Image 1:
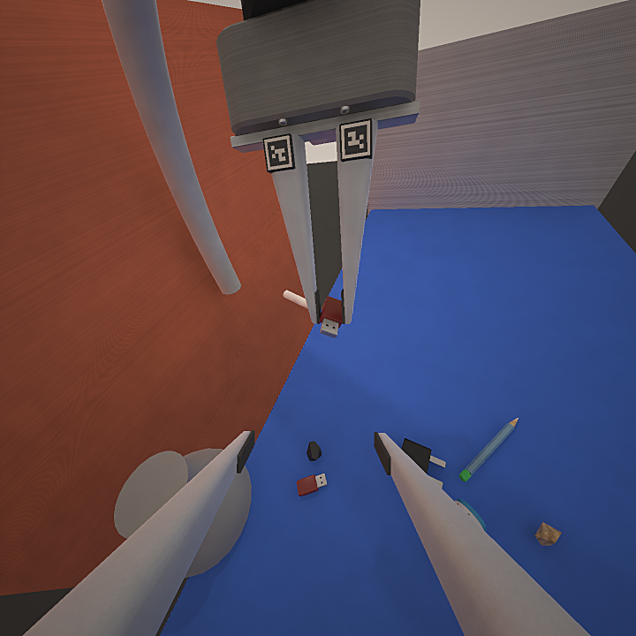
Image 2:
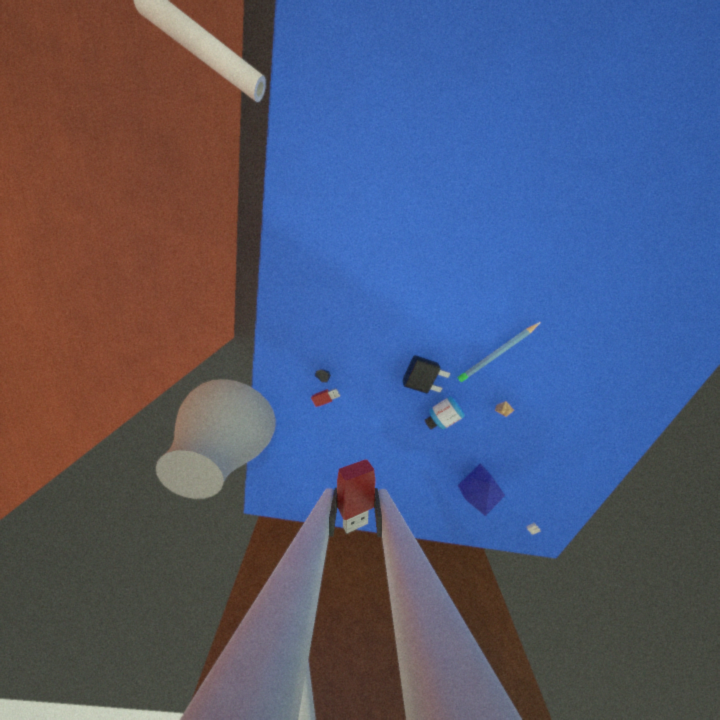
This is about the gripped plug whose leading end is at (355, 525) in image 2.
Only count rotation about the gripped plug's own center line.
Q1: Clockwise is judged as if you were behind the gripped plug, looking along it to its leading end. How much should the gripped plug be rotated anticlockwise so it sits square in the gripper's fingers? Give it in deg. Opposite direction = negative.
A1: -27
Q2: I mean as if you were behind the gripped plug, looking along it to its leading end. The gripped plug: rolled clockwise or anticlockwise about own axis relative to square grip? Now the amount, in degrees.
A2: 27° anticlockwise
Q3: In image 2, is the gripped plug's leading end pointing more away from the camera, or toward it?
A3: Away
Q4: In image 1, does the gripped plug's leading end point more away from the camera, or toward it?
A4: Toward
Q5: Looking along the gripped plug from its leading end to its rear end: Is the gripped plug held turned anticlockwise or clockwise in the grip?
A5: Clockwise
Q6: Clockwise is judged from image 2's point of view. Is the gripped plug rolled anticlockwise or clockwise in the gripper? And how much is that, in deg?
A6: 27° anticlockwise
